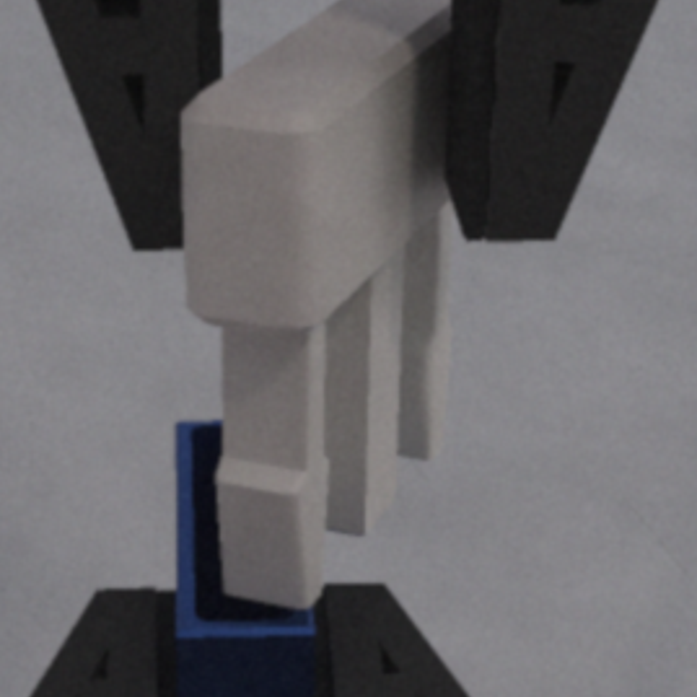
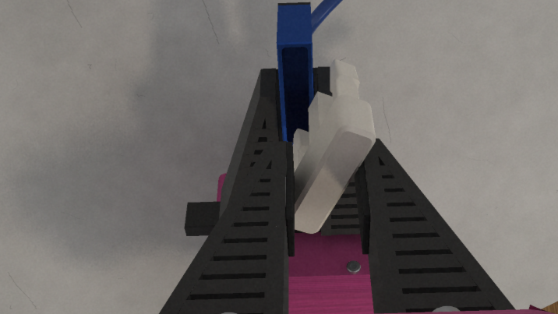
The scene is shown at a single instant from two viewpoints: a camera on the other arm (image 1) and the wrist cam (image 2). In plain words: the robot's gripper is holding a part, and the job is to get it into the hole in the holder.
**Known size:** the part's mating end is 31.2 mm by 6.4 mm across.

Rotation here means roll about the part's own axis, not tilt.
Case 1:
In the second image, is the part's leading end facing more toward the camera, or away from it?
Away
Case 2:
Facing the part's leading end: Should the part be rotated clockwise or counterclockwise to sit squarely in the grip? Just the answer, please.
Clockwise
